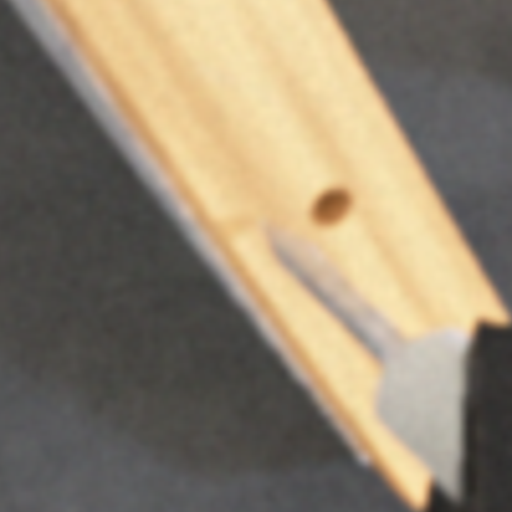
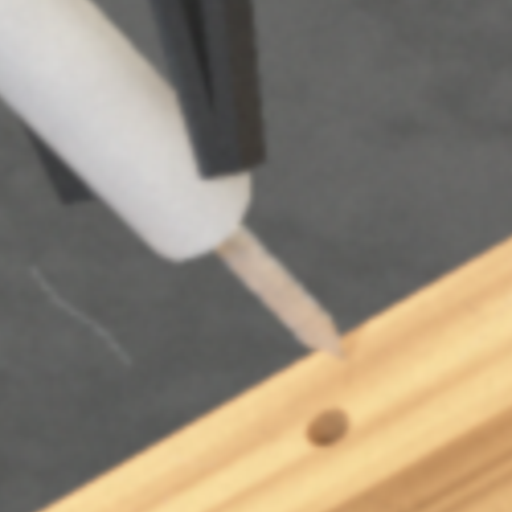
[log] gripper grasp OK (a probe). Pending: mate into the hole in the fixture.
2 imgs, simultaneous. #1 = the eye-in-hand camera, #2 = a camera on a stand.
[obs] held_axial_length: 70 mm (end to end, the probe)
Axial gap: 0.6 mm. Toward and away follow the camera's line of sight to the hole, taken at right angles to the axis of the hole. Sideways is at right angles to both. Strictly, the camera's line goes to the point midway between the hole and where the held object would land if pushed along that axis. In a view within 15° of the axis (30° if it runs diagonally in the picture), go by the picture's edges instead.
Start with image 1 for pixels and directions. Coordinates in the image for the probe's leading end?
[261, 222]
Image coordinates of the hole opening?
[331, 207]
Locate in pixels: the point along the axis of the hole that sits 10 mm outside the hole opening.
[386, 259]
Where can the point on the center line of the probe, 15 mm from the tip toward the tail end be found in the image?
[357, 316]
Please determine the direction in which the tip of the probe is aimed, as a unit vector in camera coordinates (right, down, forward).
[-0.61, -0.41, 0.67]
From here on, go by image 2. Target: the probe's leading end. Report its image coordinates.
[344, 358]
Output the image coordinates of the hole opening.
[328, 427]
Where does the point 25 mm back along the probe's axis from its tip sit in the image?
[195, 204]
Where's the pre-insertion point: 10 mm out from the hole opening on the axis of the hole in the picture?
[282, 358]
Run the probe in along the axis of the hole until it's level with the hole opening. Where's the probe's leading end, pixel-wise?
[346, 362]
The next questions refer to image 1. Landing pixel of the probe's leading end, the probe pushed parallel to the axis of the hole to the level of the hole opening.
[258, 219]
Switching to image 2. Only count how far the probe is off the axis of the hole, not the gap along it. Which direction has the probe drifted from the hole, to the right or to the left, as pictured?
It has drifted to the right.
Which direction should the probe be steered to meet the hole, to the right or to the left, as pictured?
It should be steered to the left.
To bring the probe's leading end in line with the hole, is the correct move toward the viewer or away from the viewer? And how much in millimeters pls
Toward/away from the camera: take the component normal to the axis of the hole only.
Toward, 6 mm
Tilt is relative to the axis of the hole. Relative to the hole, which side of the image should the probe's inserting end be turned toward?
Left
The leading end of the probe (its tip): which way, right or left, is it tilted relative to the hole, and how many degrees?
Right, 9°
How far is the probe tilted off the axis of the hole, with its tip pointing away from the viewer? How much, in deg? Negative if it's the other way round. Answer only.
1
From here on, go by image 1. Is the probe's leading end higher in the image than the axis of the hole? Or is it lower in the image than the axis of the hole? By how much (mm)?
Lower, 5 mm
